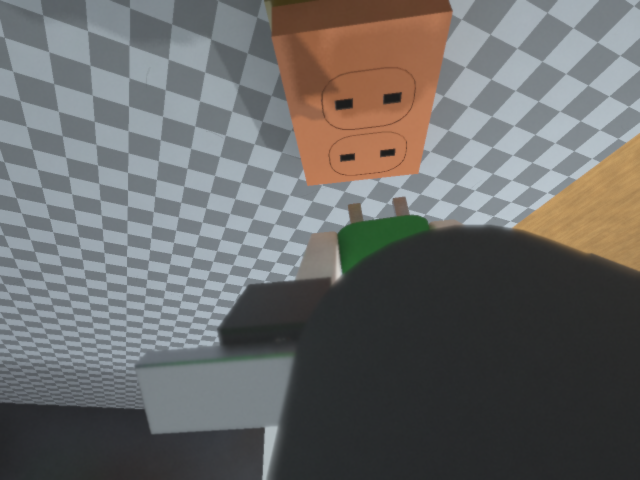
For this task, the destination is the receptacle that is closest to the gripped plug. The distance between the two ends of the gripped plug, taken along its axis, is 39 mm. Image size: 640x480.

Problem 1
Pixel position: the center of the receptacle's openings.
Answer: (367, 155)

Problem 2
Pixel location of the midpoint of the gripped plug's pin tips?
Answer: (376, 202)

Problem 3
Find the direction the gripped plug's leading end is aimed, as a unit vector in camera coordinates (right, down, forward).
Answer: [-0.10, -0.89, 0.43]

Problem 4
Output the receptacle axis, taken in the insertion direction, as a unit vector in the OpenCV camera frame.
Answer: [-0.05, -0.89, 0.46]

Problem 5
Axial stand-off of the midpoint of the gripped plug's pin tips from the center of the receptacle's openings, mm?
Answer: 34 mm

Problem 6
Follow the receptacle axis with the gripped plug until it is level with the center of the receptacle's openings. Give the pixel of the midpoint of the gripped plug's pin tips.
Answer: (368, 148)

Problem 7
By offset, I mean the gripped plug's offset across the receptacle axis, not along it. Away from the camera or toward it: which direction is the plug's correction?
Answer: Away from the camera.

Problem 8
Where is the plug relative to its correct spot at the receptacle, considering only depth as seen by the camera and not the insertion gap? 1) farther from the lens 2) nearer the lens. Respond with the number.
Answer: 2

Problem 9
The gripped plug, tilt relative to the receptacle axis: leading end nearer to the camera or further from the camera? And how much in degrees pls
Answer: 2° nearer

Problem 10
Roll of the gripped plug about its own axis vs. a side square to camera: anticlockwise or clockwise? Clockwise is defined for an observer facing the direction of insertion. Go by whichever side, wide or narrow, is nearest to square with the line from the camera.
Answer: clockwise

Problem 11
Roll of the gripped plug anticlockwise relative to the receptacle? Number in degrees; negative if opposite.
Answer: 0

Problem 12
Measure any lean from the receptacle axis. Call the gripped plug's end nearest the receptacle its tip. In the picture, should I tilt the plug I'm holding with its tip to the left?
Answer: No
